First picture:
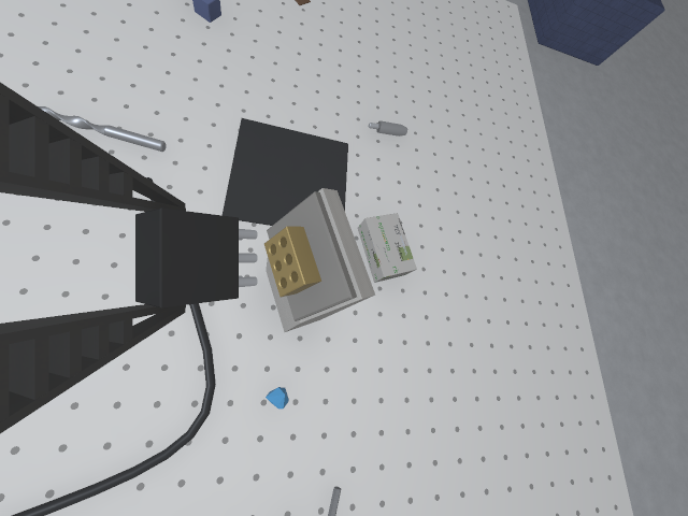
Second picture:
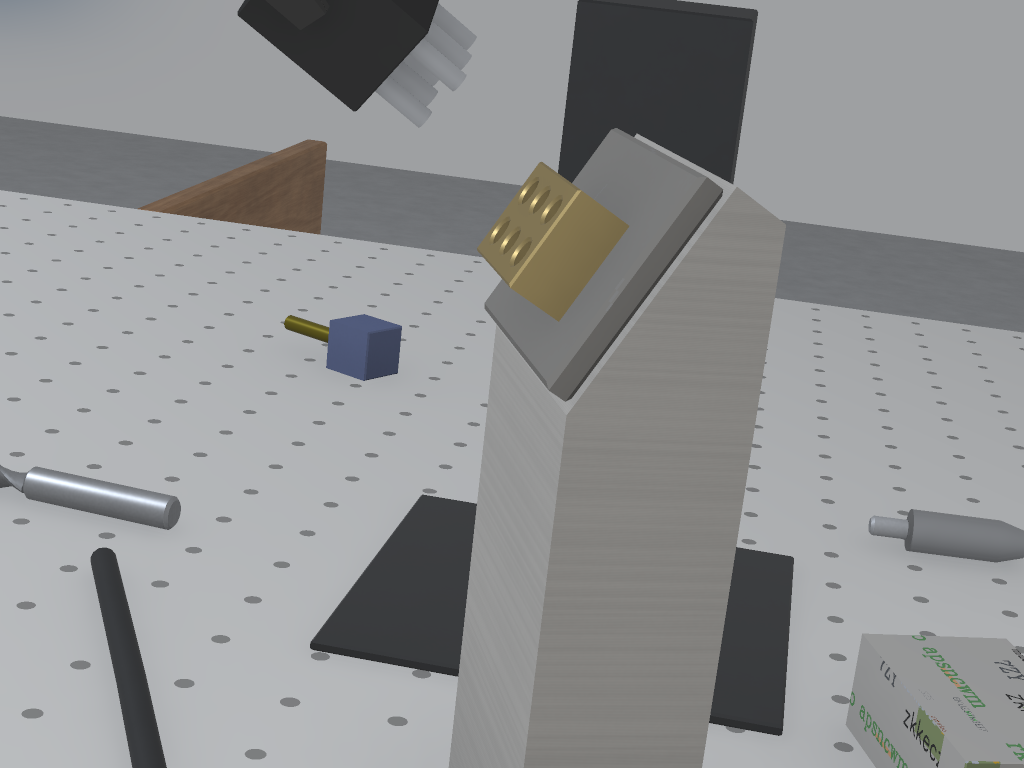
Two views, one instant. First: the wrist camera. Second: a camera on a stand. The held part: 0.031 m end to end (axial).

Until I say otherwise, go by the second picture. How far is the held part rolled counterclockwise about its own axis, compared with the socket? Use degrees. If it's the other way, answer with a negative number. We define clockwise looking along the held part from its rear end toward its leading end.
-22.2
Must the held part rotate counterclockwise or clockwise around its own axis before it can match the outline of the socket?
counterclockwise
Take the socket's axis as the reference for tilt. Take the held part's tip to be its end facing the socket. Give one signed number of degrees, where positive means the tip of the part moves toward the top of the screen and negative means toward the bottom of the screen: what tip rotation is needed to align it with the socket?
4.0
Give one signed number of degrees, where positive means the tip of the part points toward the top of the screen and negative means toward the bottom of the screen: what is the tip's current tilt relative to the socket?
-4.0
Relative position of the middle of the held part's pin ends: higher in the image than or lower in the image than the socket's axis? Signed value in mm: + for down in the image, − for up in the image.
-10
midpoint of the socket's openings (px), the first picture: (282,262)
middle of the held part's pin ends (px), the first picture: (247,257)
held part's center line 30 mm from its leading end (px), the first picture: (151,257)
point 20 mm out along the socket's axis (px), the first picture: (241,266)
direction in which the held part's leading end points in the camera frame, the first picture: [0.60, 0.00, 0.80]
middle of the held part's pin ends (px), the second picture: (448,81)
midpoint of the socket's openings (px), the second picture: (524,220)
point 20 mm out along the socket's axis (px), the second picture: (424,148)
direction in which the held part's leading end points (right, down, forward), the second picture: [0.75, 0.59, 0.31]
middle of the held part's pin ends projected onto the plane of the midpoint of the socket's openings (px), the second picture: (564,167)
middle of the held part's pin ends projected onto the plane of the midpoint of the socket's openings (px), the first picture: (297,254)
